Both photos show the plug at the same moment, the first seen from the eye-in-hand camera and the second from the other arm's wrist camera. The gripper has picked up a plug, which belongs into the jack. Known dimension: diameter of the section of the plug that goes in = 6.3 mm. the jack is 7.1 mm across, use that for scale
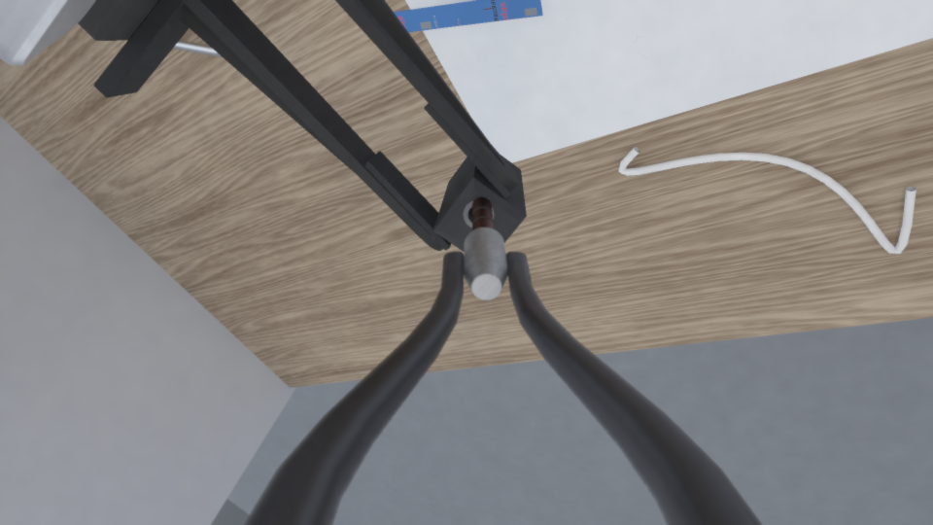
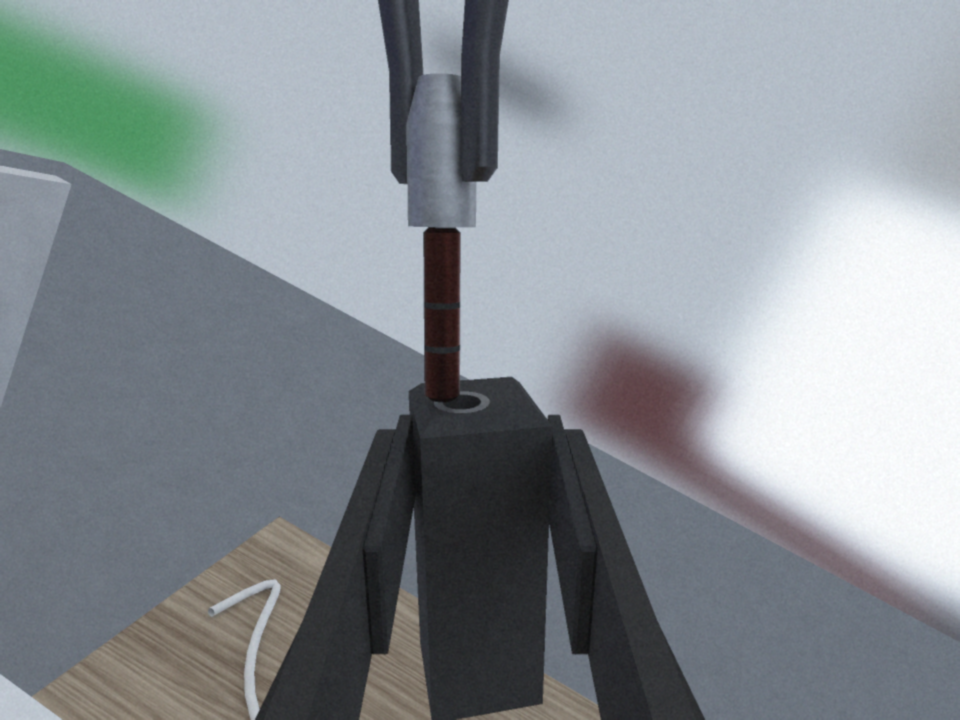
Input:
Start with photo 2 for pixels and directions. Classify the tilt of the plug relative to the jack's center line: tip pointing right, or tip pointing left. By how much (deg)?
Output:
Left, 1°
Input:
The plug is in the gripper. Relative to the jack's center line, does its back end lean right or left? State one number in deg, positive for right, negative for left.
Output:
1
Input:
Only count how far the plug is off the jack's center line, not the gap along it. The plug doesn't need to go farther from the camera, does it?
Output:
Yes, it does.
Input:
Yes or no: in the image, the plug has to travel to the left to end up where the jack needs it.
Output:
No
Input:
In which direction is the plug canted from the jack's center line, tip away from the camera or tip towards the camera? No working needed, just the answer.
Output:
Towards
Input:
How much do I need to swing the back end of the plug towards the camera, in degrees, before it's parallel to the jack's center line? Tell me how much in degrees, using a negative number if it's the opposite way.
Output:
6
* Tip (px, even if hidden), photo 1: [481, 204]
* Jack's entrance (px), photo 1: [478, 214]
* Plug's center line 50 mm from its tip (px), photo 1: [486, 281]
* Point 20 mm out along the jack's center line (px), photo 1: [476, 235]
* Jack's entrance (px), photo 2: [461, 402]
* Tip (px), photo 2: [442, 398]
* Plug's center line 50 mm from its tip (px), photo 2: [441, 98]
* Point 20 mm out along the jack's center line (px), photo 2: [460, 294]
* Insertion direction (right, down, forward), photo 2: [0.01, 0.95, 0.32]
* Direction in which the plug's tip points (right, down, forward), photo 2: [-0.01, 0.97, 0.23]
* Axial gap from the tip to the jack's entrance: 0.0015 m
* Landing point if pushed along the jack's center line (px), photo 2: [442, 406]
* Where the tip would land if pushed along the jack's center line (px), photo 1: [481, 203]
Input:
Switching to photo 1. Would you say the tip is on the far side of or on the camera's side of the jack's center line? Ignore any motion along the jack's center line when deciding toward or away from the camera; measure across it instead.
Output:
Camera's side
